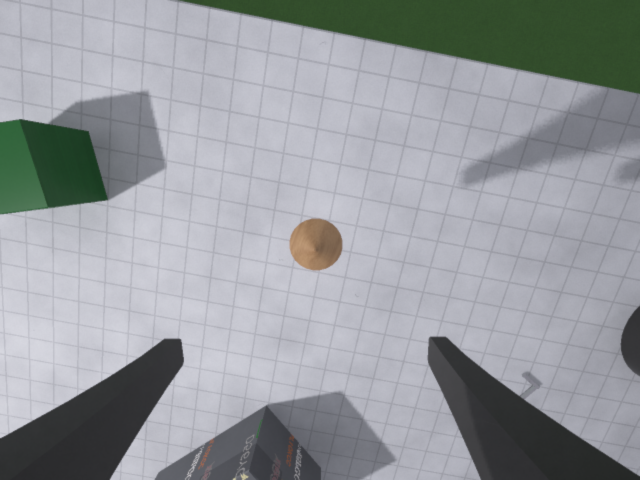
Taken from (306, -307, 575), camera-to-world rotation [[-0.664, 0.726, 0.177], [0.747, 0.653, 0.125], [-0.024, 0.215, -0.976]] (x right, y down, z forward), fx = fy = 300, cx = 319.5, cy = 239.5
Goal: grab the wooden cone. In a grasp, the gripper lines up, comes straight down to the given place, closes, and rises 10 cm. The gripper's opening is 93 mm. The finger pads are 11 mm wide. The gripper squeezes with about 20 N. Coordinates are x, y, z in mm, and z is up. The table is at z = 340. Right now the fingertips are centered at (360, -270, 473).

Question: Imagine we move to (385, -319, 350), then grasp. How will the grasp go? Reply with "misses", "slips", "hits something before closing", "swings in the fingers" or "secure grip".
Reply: hits something before closing

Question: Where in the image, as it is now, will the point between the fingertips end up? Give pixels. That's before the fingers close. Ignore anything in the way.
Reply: (248, 241)

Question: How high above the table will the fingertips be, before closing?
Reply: 10 mm

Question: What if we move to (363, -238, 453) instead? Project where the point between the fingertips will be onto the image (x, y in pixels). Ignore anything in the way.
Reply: (356, 370)

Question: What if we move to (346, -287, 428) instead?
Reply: (304, 259)
